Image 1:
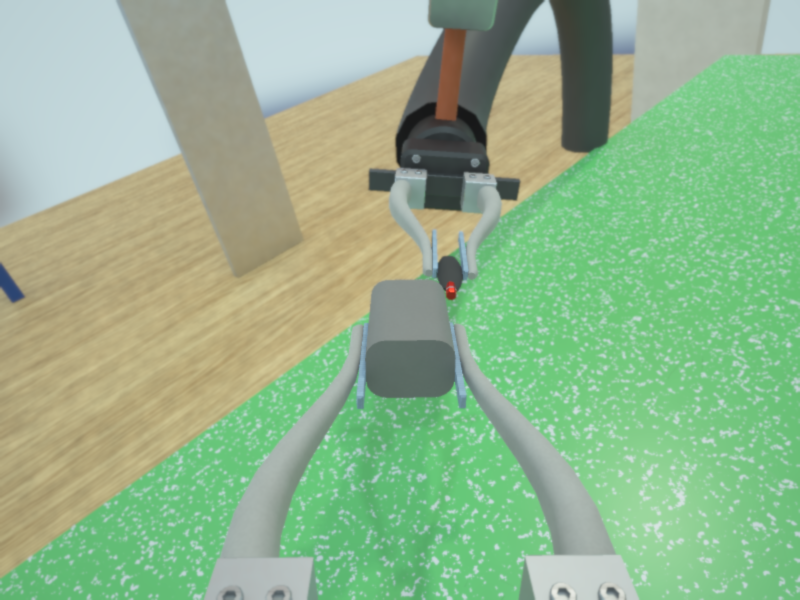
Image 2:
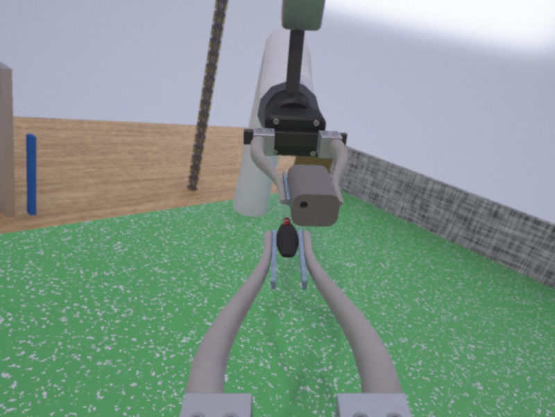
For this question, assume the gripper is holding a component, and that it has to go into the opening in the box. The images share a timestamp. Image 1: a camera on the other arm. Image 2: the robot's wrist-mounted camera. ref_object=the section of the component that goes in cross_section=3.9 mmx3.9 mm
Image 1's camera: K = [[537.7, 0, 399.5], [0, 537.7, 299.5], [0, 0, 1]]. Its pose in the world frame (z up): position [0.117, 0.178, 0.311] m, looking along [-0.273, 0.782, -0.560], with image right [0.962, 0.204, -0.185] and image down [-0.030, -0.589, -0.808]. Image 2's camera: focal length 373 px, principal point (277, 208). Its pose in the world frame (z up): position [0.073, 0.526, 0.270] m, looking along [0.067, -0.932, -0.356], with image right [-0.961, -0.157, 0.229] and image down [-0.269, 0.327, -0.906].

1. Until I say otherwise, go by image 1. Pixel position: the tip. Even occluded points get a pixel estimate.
(451, 295)

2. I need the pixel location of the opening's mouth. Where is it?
(426, 296)

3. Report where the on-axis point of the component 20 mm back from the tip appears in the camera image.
(449, 271)

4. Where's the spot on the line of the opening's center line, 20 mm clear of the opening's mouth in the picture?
(424, 273)

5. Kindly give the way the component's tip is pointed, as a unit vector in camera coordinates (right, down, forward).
[-0.05, 0.50, -0.86]

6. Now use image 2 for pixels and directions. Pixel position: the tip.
(286, 220)

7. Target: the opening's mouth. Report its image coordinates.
(303, 205)

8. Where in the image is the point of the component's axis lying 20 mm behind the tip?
(287, 240)

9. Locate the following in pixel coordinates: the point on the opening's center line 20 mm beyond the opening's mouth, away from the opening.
(308, 224)

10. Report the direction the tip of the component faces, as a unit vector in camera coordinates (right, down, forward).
[0.00, -0.45, 0.89]

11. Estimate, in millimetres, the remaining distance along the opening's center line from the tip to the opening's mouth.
9.2 mm

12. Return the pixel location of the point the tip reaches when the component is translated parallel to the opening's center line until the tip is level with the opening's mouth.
(285, 211)

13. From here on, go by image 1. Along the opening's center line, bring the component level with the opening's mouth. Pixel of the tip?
(453, 307)

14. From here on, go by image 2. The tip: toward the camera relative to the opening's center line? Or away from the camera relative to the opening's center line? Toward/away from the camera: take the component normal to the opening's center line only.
Away

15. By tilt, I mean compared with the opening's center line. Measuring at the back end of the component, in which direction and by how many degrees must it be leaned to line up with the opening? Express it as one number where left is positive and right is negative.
-2°

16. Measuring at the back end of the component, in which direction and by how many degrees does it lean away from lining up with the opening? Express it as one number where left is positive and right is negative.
+2°

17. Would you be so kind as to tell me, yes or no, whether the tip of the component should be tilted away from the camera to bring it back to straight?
No

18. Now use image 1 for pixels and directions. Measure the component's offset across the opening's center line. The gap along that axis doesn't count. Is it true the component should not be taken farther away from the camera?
Yes

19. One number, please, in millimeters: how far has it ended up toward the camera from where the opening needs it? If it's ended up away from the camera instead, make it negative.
-6.0 mm
